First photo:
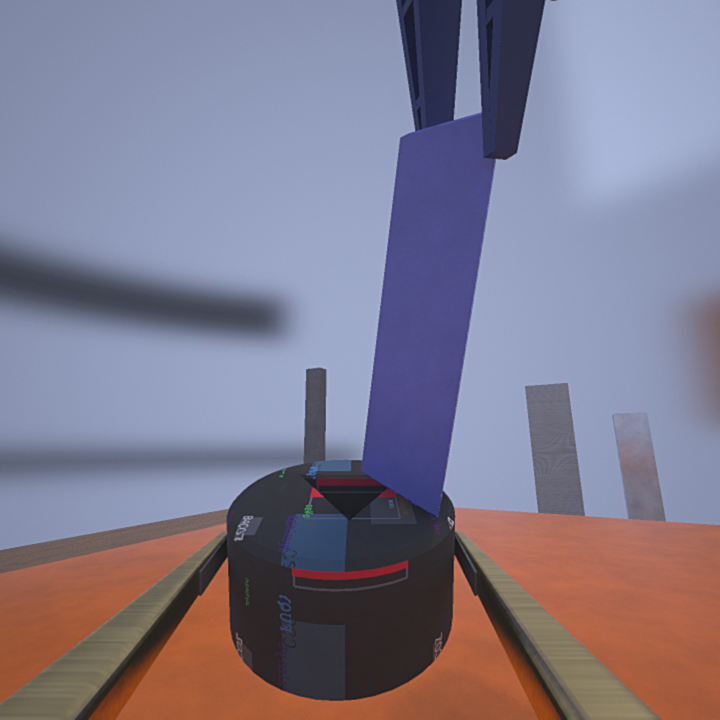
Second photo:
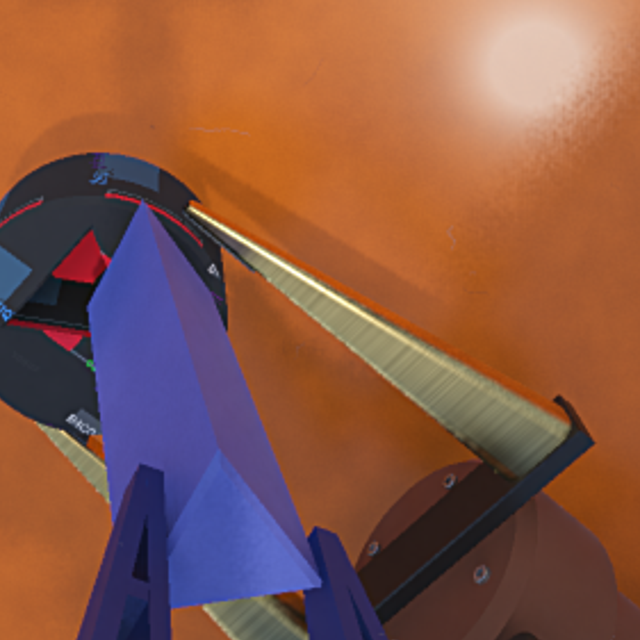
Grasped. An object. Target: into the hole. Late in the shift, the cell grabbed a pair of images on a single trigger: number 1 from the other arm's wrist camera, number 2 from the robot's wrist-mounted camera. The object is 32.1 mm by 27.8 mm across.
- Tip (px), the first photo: x=413, y=487
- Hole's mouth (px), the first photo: x=351, y=487
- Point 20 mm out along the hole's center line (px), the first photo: x=350, y=430
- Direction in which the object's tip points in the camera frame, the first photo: [-0.11, 0.98, 0.17]
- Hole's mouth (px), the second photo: x=79, y=302
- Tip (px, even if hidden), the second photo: x=146, y=264
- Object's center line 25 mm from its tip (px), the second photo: x=158, y=309
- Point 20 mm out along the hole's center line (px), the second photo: x=71, y=341
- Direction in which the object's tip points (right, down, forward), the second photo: [-0.14, -0.30, 0.94]
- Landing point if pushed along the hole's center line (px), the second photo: x=147, y=260
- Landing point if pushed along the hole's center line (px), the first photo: x=413, y=494
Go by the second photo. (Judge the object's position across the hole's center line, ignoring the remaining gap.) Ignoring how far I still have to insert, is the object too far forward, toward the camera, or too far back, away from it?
It's too far forward.
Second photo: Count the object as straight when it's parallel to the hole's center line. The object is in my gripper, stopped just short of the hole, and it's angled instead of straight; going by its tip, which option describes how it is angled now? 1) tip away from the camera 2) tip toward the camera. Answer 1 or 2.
1
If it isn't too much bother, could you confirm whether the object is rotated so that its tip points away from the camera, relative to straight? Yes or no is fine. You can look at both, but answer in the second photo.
Yes
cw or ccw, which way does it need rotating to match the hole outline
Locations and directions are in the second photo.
cw
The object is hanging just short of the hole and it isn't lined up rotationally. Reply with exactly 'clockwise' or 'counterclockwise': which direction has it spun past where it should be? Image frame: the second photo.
counterclockwise
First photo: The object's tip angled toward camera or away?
away
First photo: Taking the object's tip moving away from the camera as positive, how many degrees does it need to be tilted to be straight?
-5°
